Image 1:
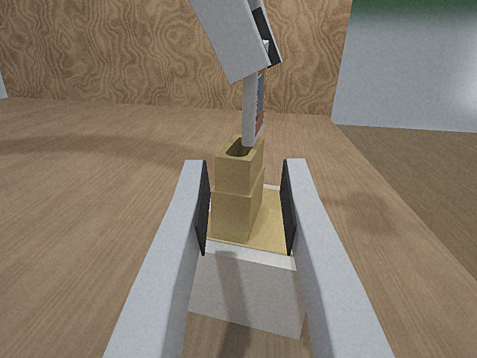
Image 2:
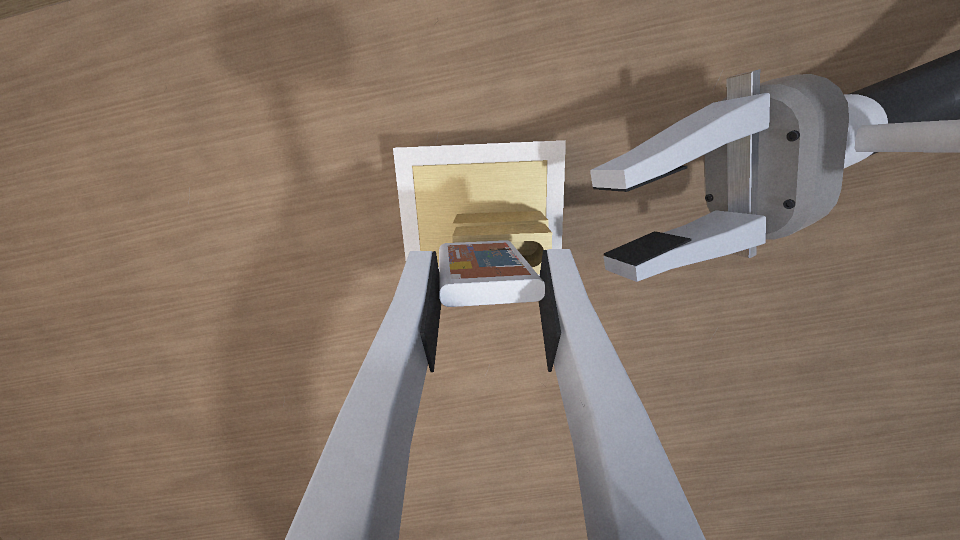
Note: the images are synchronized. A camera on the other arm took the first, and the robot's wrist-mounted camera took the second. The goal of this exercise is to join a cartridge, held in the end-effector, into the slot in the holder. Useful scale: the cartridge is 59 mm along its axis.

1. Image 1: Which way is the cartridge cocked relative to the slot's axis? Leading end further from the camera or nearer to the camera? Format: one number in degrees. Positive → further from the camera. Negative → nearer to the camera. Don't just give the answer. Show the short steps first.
If it were straight, the cartridge would be seen about 73° from end-on
It's seen about 66° from end-on
Its rear end leans 73 - 66 = 7° nearer to the camera, so its leading end points further from the camera
Final answer: 7
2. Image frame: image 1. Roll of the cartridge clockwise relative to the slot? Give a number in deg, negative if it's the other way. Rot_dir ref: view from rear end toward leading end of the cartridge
1
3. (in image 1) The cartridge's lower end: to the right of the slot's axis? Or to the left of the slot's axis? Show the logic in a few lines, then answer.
Leading end at (253, 135), slot at (242, 145)
Gap along the axis ≈ 3.9 mm
Pushed straight in, it lands at (252, 140)
Its miss has a component of 10.0 px to the right
Scale that way ≈ 1.43 px/mm
Offset = 10.0 / 1.43 = 7.0 mm
Final answer: right
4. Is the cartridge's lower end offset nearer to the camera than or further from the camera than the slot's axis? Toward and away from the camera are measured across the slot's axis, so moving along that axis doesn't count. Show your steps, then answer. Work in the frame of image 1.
Image 1: leading end at (253, 135), slot at (242, 145)
Image 2: leading end at (476, 249), slot at (502, 255)
Let g be the gap along the axis, d the offset away from image 1's camera, and s the offset to the right in image 1
s ≈ 7.0 mm
In image 1 it looks 7.6 mm out along the axis: 0.95 g + 0.32 d - 0.01 s = 7.6
In image 2 it looks -12.7 mm across the axis (right is positive): -1.0 d - 0.08 s = -12.7
Solving: g = 4.0 mm, d = 12.1 mm
Final answer: further
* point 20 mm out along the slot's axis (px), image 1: (243, 116)
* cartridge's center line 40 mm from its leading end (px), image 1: (255, 77)
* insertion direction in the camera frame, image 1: [-0.04, 0.90, 0.43]
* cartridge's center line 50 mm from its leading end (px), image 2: (489, 283)
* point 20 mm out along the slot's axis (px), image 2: (504, 267)
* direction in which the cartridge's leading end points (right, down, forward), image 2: [-0.11, -0.31, 0.94]
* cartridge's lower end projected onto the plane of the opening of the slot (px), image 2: (476, 247)
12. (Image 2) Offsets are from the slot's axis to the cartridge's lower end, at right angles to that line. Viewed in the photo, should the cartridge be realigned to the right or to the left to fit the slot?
Right
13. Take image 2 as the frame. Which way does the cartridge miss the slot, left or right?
left
